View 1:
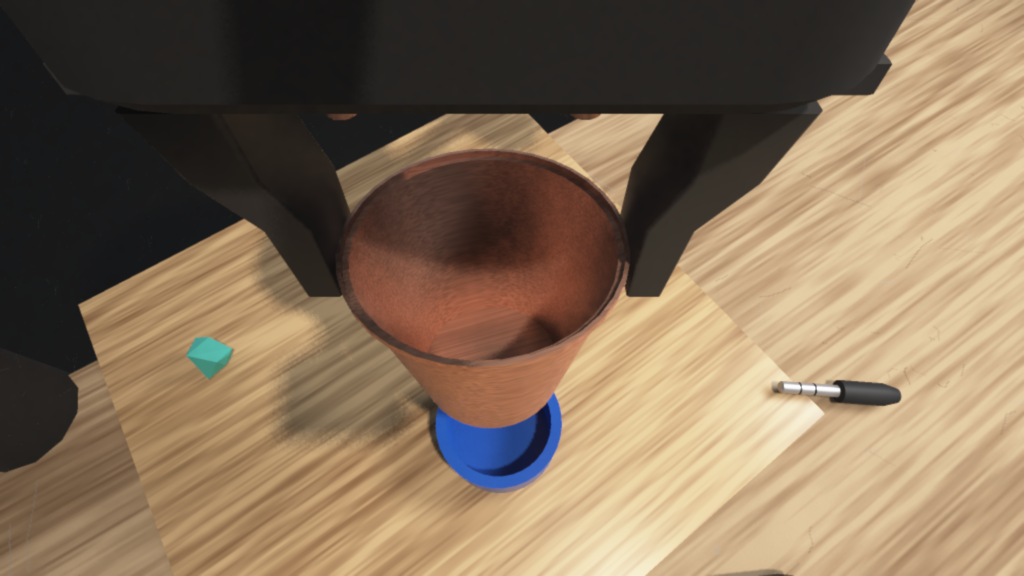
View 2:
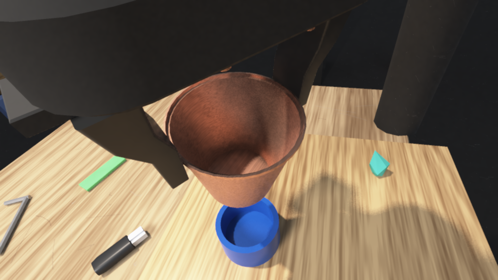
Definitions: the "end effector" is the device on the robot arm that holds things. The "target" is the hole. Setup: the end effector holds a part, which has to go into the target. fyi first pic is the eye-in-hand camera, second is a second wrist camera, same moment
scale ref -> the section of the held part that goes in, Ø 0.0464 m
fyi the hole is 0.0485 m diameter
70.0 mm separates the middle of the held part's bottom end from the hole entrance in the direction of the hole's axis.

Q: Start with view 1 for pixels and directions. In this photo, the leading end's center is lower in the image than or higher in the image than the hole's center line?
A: higher
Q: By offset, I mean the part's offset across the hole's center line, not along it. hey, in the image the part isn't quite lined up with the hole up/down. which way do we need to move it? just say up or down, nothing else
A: down
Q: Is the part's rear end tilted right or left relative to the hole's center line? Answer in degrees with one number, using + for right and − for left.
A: 1
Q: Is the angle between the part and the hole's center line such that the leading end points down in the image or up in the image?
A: down
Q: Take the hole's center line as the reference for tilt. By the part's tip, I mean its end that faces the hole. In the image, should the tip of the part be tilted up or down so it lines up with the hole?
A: up
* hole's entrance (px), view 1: (498, 420)
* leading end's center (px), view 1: (491, 362)
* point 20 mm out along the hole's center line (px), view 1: (497, 411)
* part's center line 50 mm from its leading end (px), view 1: (485, 266)
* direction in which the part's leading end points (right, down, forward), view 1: [0.00, 0.61, 0.79]
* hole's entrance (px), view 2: (246, 220)
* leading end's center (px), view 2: (239, 175)
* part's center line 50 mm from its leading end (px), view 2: (236, 129)
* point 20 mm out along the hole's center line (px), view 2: (243, 208)
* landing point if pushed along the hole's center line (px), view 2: (250, 225)
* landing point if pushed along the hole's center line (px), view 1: (499, 407)
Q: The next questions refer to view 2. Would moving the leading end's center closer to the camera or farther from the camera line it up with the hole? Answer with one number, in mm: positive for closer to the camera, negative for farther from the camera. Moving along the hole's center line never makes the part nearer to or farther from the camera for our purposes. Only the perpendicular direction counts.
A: -5.4
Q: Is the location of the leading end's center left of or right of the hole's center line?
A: right
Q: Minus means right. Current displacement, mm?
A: -2.5 mm
